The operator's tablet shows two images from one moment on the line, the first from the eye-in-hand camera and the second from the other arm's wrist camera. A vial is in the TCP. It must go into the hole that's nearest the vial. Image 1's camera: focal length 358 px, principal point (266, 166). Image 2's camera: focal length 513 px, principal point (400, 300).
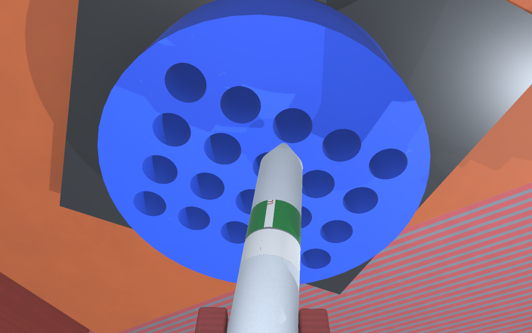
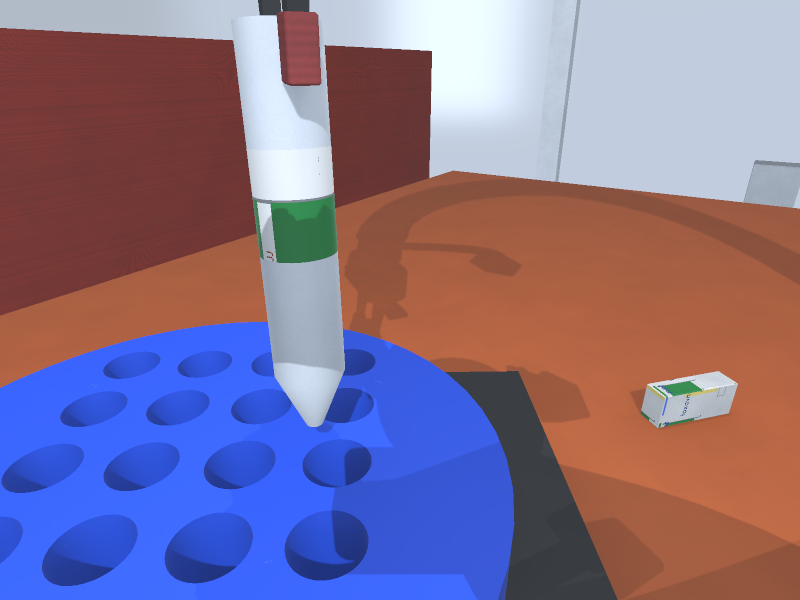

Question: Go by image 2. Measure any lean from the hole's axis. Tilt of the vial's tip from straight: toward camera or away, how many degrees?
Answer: Toward, 2.4°
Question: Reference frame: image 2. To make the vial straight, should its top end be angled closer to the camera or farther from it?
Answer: It should be angled closer to the camera.
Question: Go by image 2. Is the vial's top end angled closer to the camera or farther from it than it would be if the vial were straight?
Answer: It's angled farther from the camera.
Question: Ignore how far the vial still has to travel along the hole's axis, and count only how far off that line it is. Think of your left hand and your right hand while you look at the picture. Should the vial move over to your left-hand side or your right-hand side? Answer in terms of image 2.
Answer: It should move over to the right-hand side.
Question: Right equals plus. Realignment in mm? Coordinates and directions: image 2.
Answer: 6.5 mm
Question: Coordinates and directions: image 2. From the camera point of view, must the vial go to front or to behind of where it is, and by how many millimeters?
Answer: To front, 3.5 mm
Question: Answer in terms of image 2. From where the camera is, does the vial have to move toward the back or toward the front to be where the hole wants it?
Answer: front
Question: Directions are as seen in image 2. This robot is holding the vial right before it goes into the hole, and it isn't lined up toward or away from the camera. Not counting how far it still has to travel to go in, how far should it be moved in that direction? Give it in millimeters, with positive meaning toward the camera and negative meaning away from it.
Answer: +3.5 mm
